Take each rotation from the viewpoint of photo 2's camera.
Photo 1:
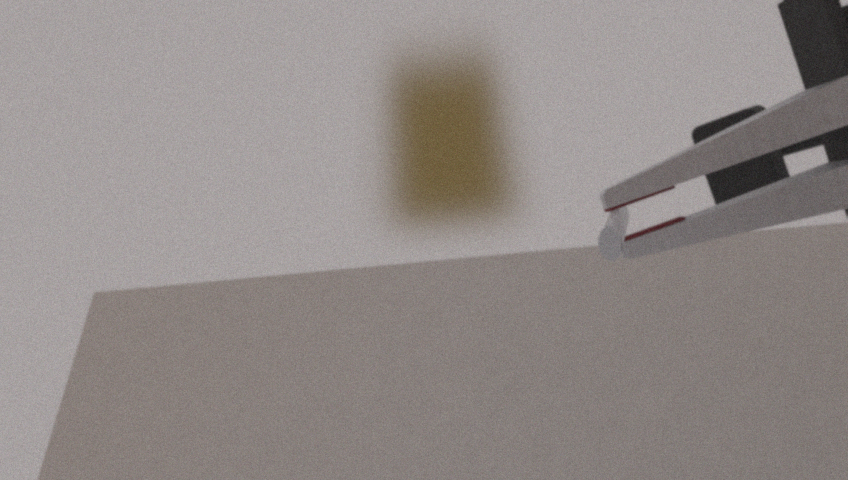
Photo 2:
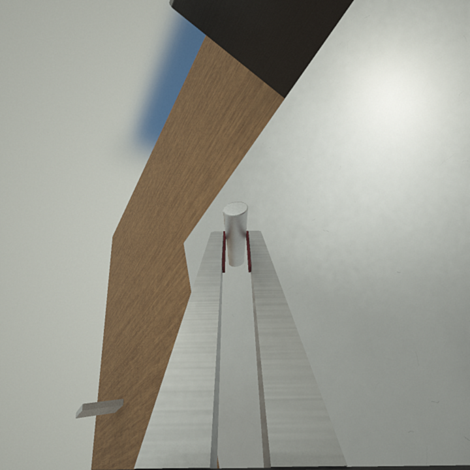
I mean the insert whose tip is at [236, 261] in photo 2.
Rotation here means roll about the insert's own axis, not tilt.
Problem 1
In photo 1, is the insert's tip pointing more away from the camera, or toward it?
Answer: Toward

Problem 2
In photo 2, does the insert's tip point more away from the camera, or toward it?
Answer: Away

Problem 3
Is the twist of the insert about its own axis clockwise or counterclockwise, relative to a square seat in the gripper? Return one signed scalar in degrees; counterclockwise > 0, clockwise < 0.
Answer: +13
